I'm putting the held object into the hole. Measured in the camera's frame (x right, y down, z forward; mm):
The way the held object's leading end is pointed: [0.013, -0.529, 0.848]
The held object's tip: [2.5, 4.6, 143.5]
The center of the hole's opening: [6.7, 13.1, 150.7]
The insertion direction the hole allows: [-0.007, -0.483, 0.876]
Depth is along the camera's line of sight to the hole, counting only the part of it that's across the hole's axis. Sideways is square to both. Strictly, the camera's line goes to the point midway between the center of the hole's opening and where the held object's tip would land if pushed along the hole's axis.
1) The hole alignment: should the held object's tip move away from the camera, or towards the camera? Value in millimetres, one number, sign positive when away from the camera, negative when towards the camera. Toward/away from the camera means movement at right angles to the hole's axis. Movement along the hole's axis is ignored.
11.1
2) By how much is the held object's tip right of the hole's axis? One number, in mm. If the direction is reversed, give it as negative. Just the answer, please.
-3.4
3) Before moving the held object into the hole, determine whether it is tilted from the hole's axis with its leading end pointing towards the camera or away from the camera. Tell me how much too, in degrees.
towards, 3.0°
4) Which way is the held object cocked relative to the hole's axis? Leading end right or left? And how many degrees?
right, 1.4°
